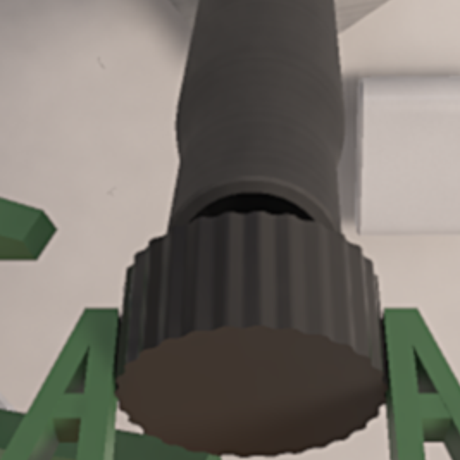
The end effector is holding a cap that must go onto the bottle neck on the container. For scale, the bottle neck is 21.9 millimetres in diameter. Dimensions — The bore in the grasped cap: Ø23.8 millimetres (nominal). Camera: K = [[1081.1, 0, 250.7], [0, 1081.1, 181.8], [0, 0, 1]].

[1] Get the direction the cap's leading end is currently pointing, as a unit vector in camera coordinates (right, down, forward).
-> [0.00, -0.77, 0.64]

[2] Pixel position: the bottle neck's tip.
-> [253, 254]

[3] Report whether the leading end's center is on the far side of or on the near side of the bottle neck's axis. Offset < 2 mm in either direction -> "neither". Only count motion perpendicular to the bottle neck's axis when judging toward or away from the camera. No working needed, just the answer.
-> neither

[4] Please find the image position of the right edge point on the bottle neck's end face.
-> [339, 259]

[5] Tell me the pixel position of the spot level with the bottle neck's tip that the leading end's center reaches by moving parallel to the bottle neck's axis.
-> [253, 255]

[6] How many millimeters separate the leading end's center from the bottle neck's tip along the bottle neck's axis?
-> 7.1 mm

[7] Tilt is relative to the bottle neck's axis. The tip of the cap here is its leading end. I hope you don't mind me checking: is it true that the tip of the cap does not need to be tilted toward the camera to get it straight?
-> Yes

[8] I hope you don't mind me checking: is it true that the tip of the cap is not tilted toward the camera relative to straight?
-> No

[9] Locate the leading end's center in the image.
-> [251, 289]

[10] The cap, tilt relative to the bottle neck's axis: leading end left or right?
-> left

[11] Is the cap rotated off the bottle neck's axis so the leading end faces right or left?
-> left
